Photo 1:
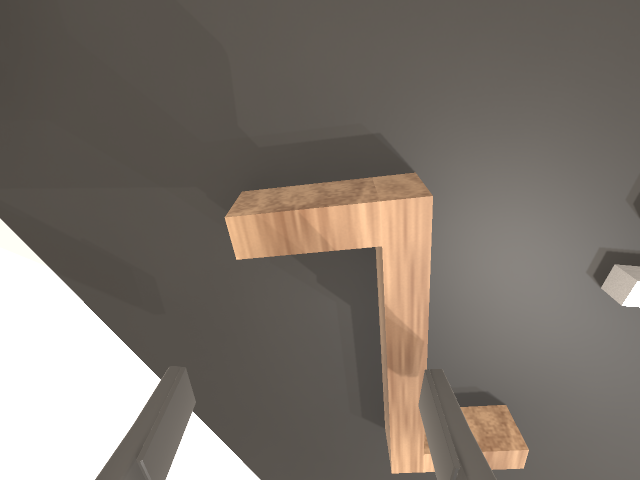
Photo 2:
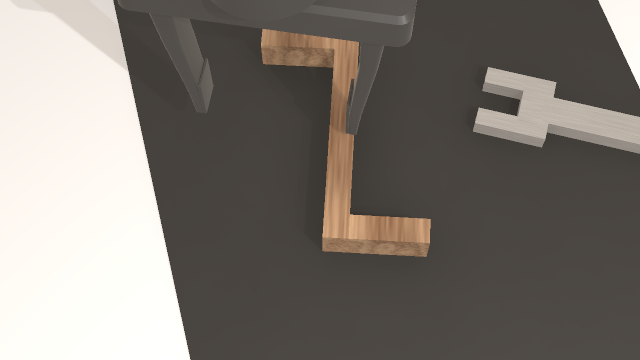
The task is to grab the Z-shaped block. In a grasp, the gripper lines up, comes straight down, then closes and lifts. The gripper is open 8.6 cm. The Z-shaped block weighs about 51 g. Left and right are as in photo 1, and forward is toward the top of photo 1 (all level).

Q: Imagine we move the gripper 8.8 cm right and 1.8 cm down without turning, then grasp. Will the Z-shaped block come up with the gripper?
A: No.
